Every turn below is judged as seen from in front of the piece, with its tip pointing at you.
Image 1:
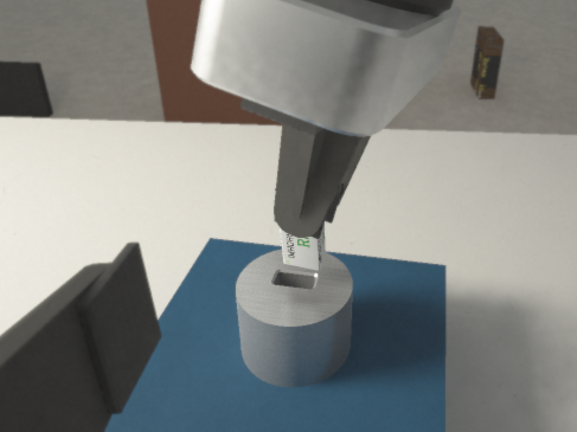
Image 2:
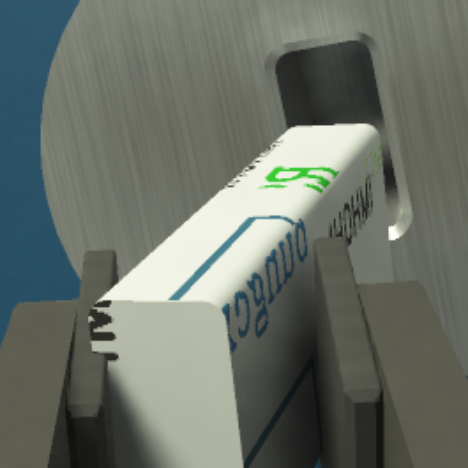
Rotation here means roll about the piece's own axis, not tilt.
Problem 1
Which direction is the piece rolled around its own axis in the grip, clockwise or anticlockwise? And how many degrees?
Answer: 3.4° clockwise
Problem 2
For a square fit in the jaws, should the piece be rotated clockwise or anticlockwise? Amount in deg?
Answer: 3.4° anticlockwise
